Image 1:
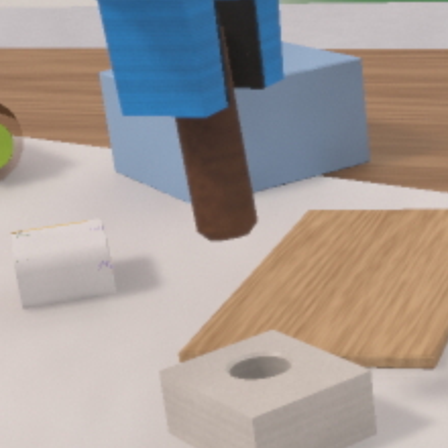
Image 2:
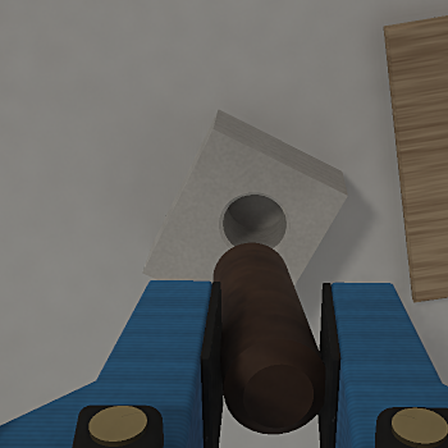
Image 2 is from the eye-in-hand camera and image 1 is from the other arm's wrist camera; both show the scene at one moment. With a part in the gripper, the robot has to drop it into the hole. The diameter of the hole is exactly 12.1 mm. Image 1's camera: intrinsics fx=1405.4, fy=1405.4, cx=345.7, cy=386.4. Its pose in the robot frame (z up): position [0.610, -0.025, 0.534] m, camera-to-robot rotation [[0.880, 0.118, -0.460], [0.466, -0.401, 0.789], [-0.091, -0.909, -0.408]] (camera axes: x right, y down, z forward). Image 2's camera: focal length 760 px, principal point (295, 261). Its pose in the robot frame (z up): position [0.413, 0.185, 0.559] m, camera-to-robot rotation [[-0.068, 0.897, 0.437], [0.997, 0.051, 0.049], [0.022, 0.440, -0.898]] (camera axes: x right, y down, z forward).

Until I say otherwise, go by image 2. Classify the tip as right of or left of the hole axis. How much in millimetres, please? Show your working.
Tip at (249, 274), hole at (254, 225)
Gap along the axis ≈ 26.1 mm
Pushed straight in, it lands at (254, 210)
Its miss has a component of 1.4 px left
Scale that way ≈ 5.35 px/mm
Offset = 1.4 / 5.35 = 0.3 mm
So: 0.3 mm left
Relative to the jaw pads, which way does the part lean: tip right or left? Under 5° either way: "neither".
Left
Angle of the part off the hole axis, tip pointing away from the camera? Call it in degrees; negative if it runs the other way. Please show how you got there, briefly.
Tip at (249, 274)
30 mm back along its center line: (269, 358)
If it were straight, that would be at (241, 388)
The difference has a component of 29.5 px towards the camera
At about 6.98 px/mm, that's 29.5 / 6.98 = 4.2 mm
Its rear end leans asin(4.2 / 30) = 8° that way, so its tip points away from the camera
So: +8
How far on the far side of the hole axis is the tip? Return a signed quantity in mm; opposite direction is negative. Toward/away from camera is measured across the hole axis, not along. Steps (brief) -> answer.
Image 2: tip at (249, 274), hole at (254, 225)
Image 1: tip at (229, 236), hole at (259, 365)
Let g be the gap along the axis, d the offset away from image 2's camera, and s the offset to the right in image 2
s ≈ -0.3 mm
In image 2 it looks 7.6 mm out along the axis: 0.4 g + 0.92 d = 7.6
In image 1 it looks 24.6 mm out along the axis: 0.92 g - 0.22 d + 0.32 s = 24.6
Solving: g = 26.1 mm, d = -3.1 mm
So: -3.1
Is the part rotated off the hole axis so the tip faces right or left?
Left
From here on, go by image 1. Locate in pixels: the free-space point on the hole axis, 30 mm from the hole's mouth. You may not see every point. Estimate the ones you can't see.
(241, 217)
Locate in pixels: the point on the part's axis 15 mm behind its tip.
(214, 157)
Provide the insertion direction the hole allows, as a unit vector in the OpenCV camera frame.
[0.09, 0.91, 0.41]
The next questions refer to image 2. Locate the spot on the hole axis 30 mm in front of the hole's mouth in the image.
(249, 304)
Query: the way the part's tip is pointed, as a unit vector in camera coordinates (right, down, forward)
[-0.13, -0.31, 0.94]
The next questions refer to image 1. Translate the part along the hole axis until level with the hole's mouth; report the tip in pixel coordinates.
(246, 363)
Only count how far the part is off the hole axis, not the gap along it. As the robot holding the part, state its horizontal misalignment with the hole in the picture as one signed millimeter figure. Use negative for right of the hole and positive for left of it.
+2.6 mm
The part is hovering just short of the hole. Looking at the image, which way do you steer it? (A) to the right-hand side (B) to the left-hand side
A
